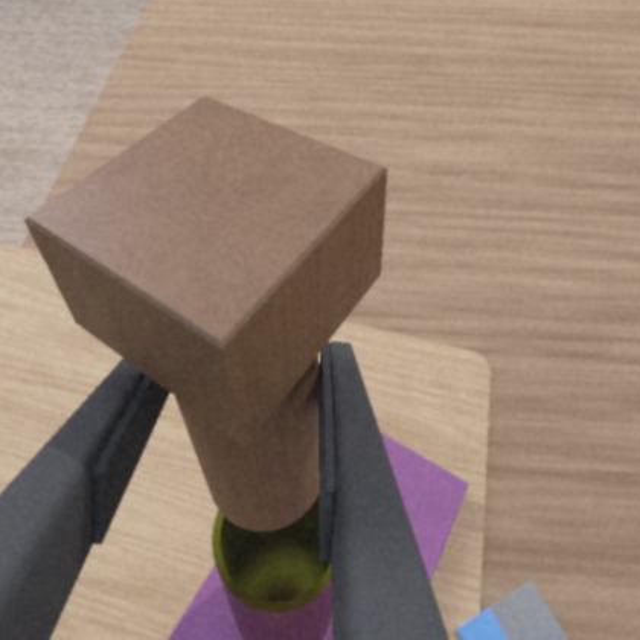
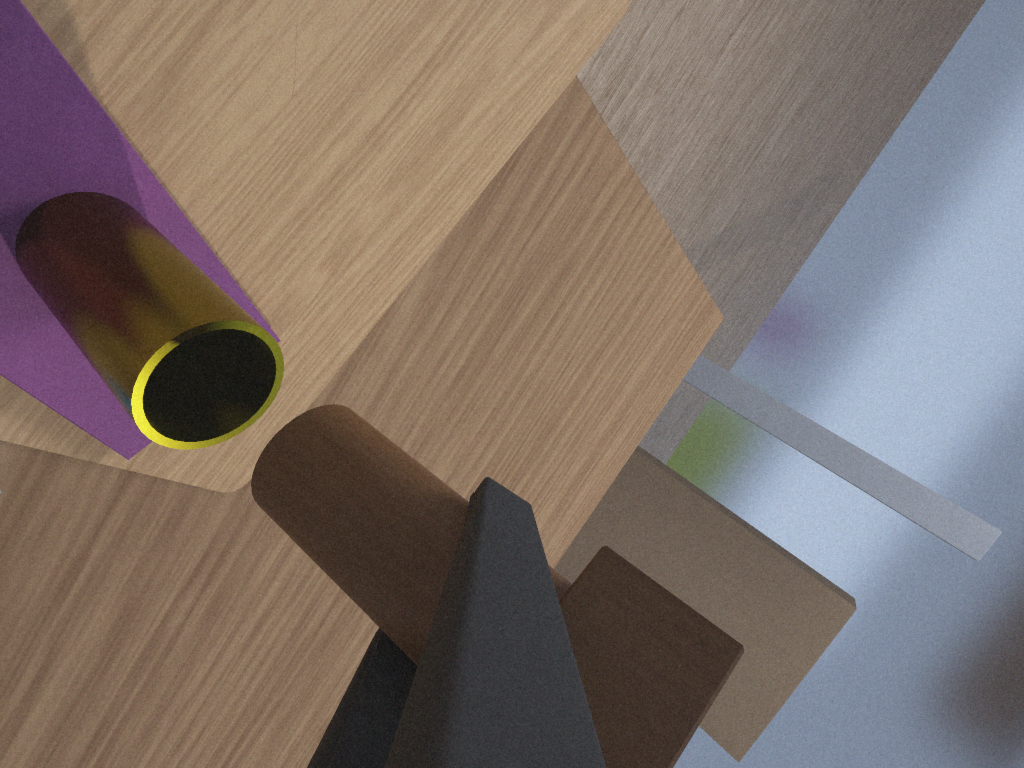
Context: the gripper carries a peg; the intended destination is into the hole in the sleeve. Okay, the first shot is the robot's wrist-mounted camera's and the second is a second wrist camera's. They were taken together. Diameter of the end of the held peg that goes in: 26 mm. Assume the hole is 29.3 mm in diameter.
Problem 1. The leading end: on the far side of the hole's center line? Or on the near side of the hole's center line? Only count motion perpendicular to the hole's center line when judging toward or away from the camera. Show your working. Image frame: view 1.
View 1: leading end at (266, 467), hole at (278, 532)
View 2: leading end at (310, 459), hole at (214, 387)
Let g be the gap along the axis, d the offset away from view 1's camera, and s the offset to the right in view 1
s ≈ -1.5 mm
In view 1 it looks 12.9 mm out along the axis: 0.27 g + 0.96 d + 0.01 s = 12.9
In view 2 it looks 22.5 mm out along the axis: 0.68 g + 0.55 d + 0.49 s = 22.5
Solving: g = 30.1 mm, d = 5.0 mm
=> Far side
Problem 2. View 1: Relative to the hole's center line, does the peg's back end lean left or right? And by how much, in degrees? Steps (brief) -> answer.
Leading end at (266, 467)
50 mm back along its center line: (240, 338)
If it were straight, that would be at (254, 349)
The difference has a component of 13.3 px left
At about 6.05 px/mm, that's 13.3 / 6.05 = 2.2 mm
Its back end leans asin(2.2 / 50) = 3° that way, so its leading end points right
=> Left, 3 deg
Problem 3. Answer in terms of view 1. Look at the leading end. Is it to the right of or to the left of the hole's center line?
Left
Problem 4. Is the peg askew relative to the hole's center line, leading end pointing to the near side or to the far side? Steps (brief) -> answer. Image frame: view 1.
If it were straight, the peg would be seen about 21° from end-on
It's seen about 24° from end-on
Its back end leans 24 - 21 = 3° to the far side, so its leading end points to the near side
=> Near side
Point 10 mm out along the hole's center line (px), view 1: (277, 519)
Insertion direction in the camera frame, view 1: [-0.01, 0.72, 0.69]
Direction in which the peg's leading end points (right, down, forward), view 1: [0.04, 0.75, 0.66]
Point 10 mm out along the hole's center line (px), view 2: (236, 411)
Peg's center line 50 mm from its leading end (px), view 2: (490, 619)
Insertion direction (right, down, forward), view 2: [-0.71, -0.52, 0.47]
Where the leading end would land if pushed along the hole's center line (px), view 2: (236, 381)
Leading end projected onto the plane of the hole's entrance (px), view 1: (270, 513)
